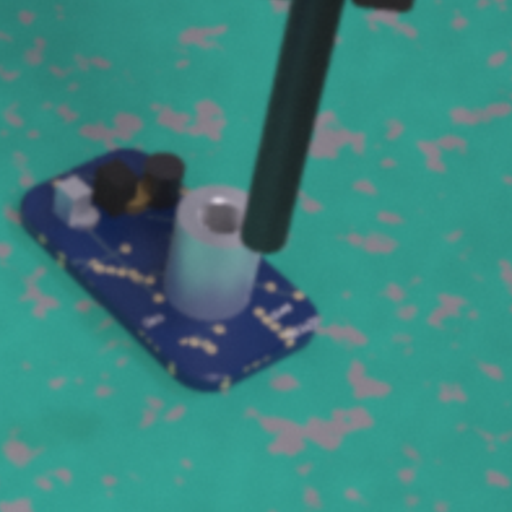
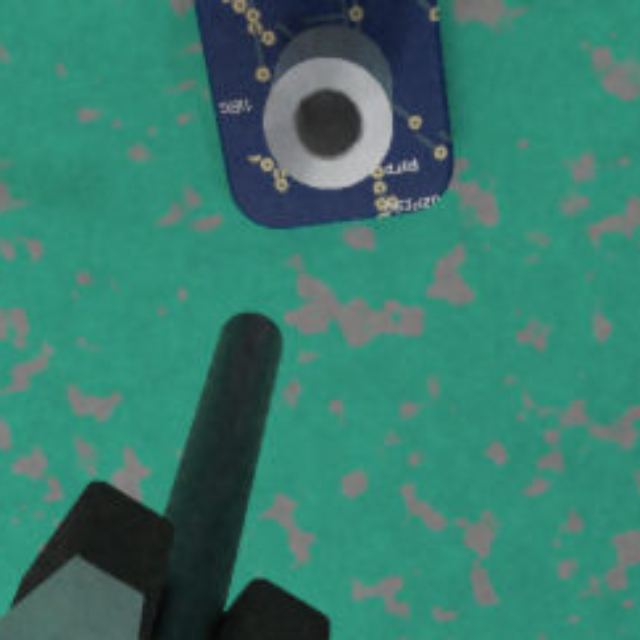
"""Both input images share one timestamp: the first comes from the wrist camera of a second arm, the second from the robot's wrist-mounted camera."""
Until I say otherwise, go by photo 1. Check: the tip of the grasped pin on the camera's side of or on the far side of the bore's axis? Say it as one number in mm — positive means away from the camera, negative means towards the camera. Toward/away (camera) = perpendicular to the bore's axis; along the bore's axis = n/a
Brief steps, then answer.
Photo 1: tip at [263, 237], bore at [222, 216]
Photo 2: tip at [251, 342], bore at [328, 124]
Let g be the gap along the axis, d the offset away from photo 1's camera, and s the offset to the right in photo 1
s ≈ 6.5 mm
In photo 1 it looks -1.7 mm out along the axis: 0.73 g + 0.69 d - 0.01 s = -1.7
In photo 2 it looks 22.7 mm out along the axis: 0.25 g - 0.8 d + 0.54 s = 22.7
Solving: g = 15.8 mm, d = -19.1 mm
Final answer: -19.1
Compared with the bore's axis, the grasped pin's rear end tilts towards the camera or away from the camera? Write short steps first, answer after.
If it were straight, the grasped pin would be seen about 46° from end-on
It's seen about 44° from end-on
Its rear end leans 46 - 44 = 2° towards the camera, so its tip points away from the camera
Final answer: towards
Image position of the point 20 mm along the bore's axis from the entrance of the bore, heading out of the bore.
[244, 120]
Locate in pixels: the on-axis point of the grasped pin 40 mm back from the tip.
[311, 27]
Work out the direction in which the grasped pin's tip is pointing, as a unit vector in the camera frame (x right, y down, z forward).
[0.02, 0.63, 0.78]
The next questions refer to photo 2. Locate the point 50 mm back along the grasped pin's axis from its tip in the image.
[182, 602]
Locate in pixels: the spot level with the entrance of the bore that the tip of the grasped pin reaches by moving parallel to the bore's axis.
[261, 289]
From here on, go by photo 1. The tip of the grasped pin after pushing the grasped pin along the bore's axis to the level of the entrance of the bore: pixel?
[244, 311]
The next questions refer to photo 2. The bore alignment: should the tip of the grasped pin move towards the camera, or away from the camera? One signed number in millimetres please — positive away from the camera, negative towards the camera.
-19.6
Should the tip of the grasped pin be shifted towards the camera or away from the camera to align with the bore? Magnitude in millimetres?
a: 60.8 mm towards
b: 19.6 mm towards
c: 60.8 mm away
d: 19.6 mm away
b
